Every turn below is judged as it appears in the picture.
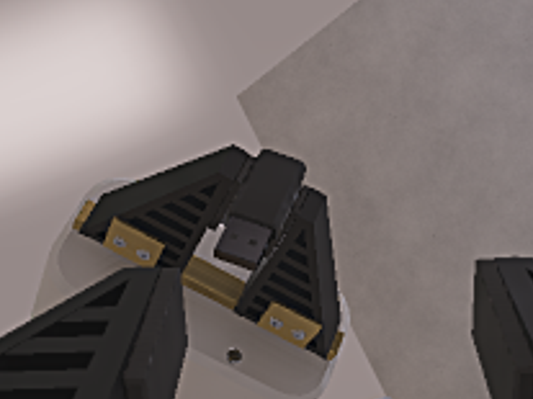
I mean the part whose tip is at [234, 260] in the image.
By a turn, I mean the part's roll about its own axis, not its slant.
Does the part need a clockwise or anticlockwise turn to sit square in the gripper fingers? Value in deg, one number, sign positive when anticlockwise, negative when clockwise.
-15
